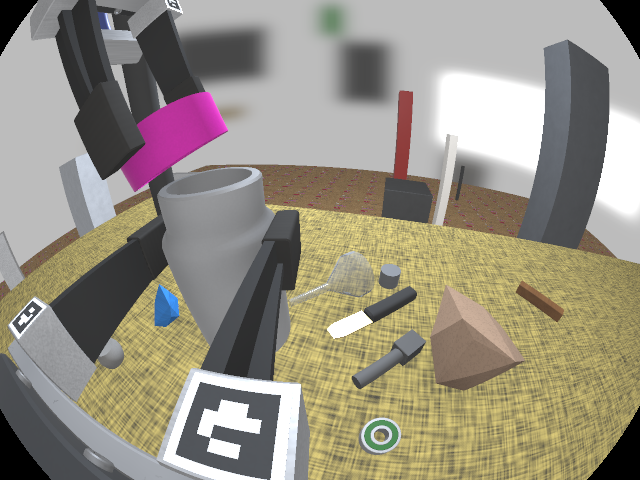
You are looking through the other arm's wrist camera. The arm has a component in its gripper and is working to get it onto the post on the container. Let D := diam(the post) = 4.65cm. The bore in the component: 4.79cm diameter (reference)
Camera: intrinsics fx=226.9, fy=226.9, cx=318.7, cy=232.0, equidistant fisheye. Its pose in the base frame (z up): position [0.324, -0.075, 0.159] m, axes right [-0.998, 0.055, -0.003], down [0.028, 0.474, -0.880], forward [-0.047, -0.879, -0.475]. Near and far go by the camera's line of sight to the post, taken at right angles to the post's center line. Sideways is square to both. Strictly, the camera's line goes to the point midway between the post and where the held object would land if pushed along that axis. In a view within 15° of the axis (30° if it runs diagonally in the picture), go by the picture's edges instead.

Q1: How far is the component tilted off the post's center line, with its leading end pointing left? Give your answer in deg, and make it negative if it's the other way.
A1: -20
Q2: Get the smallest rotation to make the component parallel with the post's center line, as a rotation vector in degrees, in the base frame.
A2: [5, -20, 0]
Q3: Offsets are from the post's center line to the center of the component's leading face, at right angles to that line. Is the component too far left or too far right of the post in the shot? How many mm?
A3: Left, 11 mm
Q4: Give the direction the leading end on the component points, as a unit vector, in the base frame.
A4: [-0.36, -0.09, -0.93]
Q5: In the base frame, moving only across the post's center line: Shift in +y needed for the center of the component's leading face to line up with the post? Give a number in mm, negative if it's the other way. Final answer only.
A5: +5
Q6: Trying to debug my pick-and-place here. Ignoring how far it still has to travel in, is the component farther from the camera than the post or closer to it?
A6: Farther
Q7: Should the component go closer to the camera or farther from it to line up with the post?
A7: Closer
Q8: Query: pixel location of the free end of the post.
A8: [208, 179]
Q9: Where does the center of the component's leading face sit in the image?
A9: [180, 159]
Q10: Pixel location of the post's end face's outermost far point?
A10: [204, 171]
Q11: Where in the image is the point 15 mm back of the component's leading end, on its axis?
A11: [165, 131]
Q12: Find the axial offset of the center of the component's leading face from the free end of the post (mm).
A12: 10 mm
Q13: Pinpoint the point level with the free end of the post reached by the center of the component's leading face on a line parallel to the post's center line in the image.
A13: [184, 179]
